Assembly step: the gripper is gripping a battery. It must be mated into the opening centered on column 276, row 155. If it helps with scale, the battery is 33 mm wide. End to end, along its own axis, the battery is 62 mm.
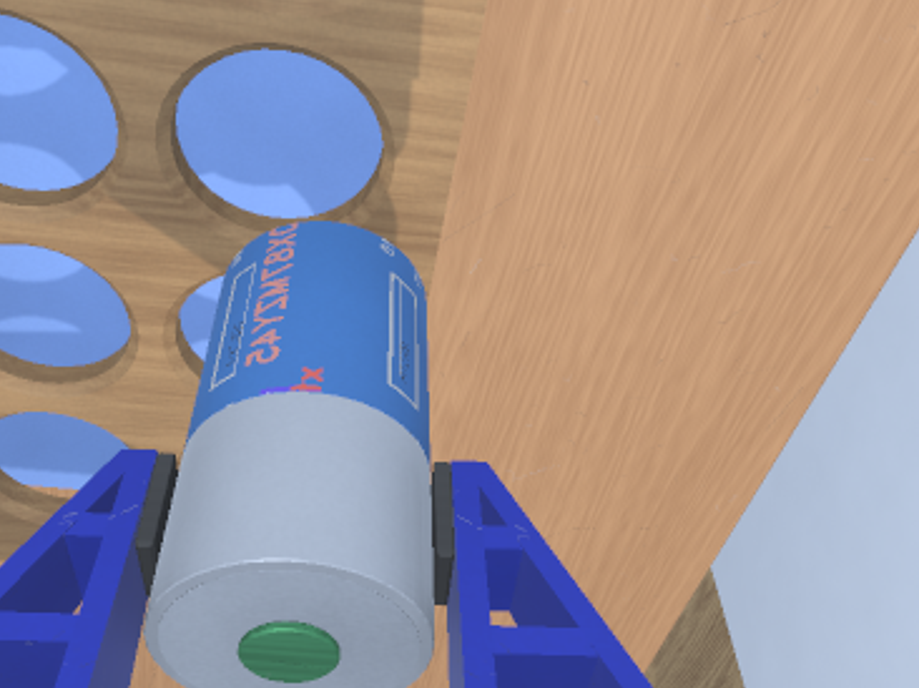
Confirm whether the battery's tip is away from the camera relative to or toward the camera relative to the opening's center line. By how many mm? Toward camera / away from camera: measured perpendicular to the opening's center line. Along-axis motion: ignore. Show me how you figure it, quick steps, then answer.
Tip at x=324, y=303, opening at x=276, y=155
Gap along the axis ≈ 13.8 mm
Pushed straight in, it lands at x=329, y=252
Its miss has a component of 87.5 px away from the camera
Scale that way ≈ 4.98 px/mm
Offset = 87.5 / 4.98 = 17.6 mm
Final answer: away, 17.6 mm

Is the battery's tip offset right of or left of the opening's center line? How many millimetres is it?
right, 11.0 mm

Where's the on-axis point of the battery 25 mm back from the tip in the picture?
x=313, y=416

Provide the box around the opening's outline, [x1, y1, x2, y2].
[168, 55, 382, 241]

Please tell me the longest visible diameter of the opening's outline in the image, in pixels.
216 px

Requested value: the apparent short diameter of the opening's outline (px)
182 px

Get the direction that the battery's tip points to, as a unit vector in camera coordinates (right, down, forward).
[0.00, -0.65, 0.76]

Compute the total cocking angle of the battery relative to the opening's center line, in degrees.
0°
